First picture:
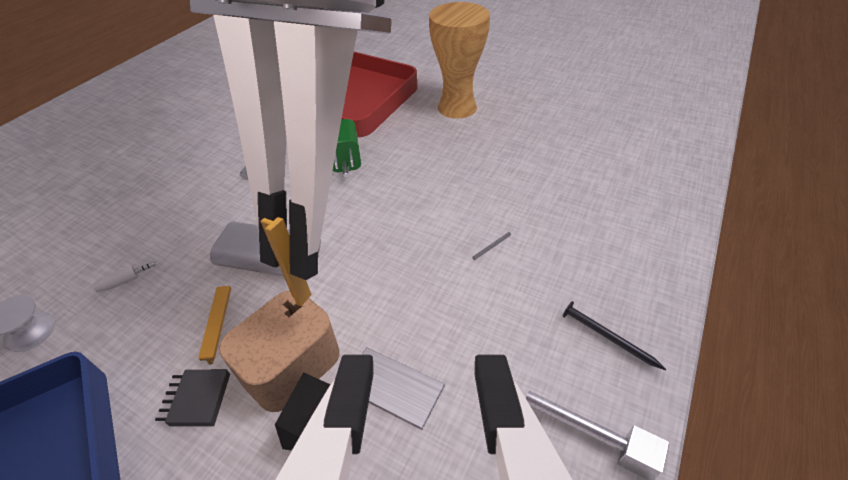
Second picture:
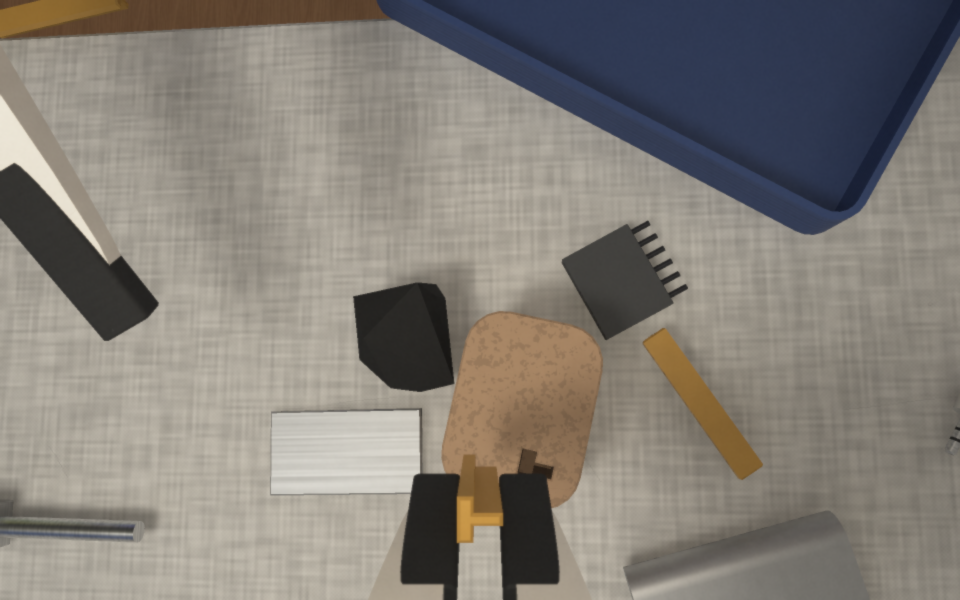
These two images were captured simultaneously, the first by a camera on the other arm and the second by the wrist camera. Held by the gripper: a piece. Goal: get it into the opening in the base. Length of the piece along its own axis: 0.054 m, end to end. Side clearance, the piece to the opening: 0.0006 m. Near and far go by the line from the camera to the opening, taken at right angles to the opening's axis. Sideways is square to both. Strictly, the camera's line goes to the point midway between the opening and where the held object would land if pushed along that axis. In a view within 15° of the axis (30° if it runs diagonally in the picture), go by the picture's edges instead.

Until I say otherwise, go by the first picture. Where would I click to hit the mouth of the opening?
[290, 306]
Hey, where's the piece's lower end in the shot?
[300, 298]
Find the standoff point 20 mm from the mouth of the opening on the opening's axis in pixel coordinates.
[281, 285]
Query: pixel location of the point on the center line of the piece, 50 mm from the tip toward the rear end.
[271, 228]
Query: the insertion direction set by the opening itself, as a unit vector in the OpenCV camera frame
[0.03, 0.67, 0.74]
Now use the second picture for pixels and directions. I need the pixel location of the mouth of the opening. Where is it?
[535, 469]
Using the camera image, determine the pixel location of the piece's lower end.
[480, 470]
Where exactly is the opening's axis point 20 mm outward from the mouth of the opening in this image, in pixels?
[534, 478]
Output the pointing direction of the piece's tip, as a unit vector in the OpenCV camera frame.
[0.00, 0.06, 1.00]
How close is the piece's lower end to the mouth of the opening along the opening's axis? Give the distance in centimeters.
2.0 cm
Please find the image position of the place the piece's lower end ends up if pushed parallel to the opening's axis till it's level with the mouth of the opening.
[486, 462]
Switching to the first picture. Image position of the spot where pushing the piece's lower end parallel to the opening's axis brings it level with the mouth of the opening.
[308, 318]
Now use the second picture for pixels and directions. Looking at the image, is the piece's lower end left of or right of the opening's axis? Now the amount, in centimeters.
Left, 1.5 cm
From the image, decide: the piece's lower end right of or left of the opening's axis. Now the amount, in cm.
Left, 1.5 cm
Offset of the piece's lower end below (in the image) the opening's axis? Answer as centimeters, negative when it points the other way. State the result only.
-0.2
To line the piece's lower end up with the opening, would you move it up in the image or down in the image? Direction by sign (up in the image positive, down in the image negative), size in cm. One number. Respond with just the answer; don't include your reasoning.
-0.2
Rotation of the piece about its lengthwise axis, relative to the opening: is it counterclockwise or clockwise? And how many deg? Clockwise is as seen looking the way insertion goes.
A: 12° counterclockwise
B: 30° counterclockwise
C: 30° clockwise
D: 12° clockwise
A
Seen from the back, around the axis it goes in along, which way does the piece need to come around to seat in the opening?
Clockwise
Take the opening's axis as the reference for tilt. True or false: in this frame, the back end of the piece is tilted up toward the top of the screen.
False
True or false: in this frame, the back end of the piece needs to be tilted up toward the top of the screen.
True
